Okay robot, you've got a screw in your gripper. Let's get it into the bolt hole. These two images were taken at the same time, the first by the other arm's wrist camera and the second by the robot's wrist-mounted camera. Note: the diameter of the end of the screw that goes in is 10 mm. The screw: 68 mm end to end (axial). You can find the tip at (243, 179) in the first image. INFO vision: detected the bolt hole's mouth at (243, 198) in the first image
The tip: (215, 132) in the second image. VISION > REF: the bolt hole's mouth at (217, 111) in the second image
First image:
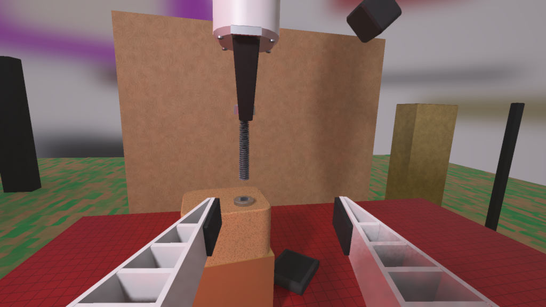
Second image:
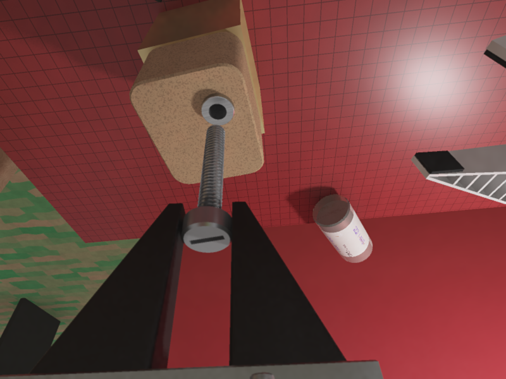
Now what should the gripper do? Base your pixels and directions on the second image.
It's lined up and straight, so push it straight in.
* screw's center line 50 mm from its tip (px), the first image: (244, 125)
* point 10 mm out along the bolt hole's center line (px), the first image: (243, 188)
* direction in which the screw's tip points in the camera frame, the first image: [-0.03, 0.98, 0.18]
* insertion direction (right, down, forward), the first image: [-0.03, 0.98, 0.18]
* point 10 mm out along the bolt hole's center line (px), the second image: (216, 121)
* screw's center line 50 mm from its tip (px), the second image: (210, 203)
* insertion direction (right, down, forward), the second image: [-0.04, -0.72, 0.69]
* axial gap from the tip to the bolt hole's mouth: 19.7 mm
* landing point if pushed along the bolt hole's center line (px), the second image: (217, 111)
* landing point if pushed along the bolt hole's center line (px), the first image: (243, 198)
